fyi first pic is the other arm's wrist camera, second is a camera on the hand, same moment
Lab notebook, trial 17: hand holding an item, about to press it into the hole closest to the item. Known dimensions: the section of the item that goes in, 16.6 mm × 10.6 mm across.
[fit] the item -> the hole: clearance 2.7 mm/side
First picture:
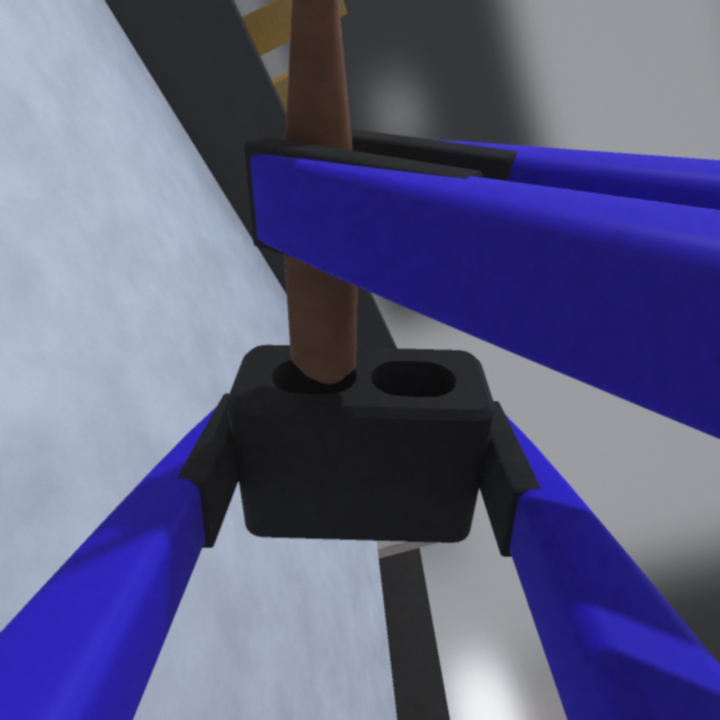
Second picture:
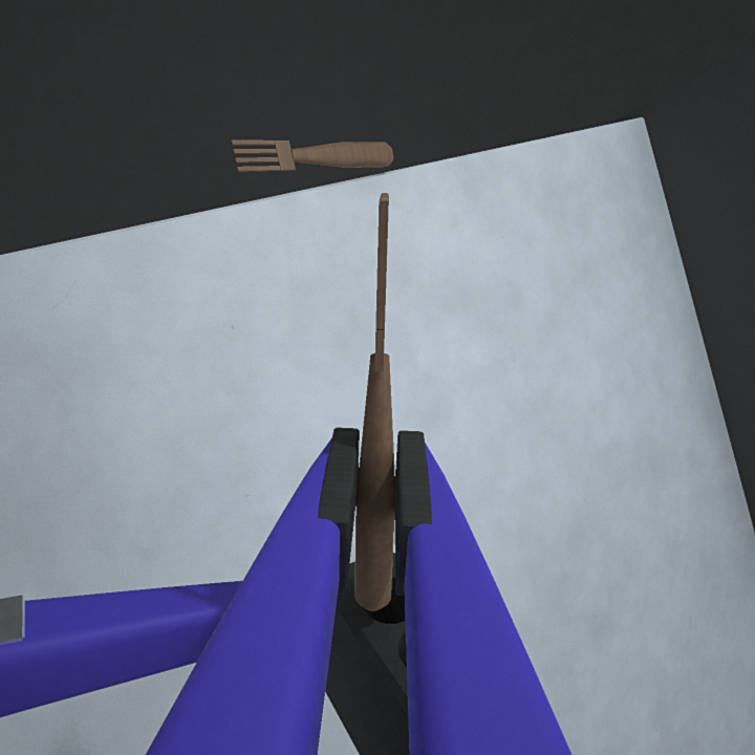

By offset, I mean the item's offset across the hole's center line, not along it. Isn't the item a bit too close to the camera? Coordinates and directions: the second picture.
Yes

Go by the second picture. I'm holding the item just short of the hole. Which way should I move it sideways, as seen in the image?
Right.

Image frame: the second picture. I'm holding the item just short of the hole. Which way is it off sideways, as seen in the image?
Left.

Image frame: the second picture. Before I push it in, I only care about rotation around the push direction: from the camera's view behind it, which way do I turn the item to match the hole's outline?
Counterclockwise

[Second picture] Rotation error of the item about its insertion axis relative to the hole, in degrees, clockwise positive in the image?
+32

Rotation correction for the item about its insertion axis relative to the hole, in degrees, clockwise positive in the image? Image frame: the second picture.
-32
